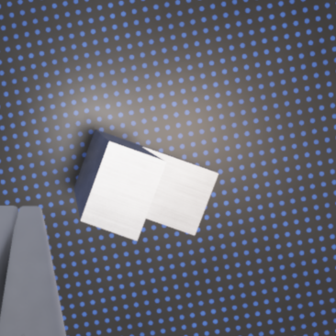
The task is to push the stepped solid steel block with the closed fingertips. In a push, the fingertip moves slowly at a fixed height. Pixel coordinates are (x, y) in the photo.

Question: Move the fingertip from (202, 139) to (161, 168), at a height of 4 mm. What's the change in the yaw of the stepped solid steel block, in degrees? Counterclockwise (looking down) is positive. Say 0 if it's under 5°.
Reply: -28
